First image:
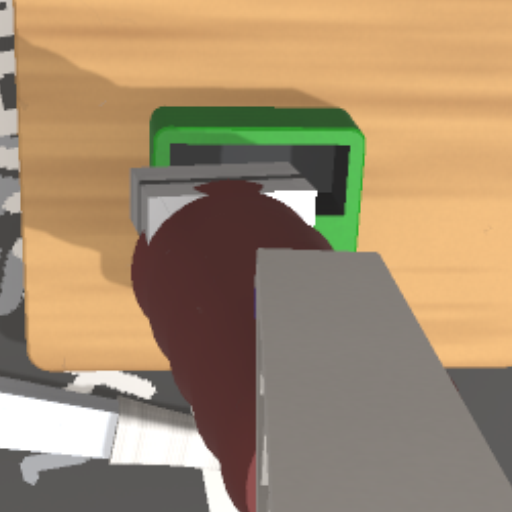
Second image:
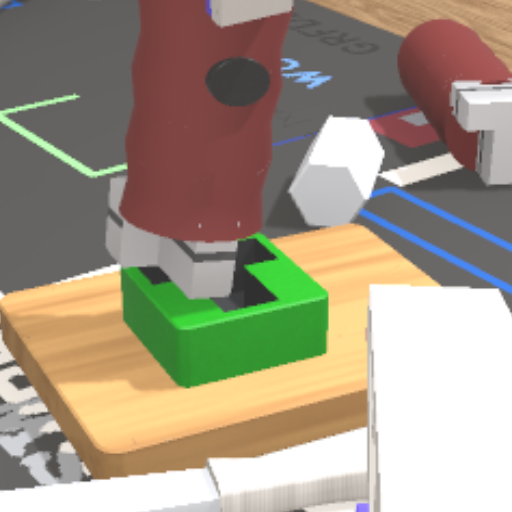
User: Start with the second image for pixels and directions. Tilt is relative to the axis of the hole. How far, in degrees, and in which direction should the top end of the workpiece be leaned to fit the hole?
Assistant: 8.0° to the left
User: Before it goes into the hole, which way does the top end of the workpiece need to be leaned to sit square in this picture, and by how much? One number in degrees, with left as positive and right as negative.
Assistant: 8.0°
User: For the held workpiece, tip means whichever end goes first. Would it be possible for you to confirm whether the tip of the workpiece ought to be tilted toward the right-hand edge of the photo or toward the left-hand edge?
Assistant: It ought to be tilted toward the right-hand edge.
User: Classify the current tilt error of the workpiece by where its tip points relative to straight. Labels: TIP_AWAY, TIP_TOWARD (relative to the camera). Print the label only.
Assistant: TIP_TOWARD
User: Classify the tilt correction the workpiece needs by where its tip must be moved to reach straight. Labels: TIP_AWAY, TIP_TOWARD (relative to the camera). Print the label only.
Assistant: TIP_AWAY
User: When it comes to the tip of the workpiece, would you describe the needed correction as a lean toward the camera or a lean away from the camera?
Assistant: Away
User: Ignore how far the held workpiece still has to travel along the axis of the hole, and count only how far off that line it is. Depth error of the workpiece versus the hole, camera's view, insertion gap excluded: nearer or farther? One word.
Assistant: nearer
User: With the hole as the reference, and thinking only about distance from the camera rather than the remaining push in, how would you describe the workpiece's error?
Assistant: Closer to the camera than the target
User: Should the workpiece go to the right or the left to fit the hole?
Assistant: It should go to the right.
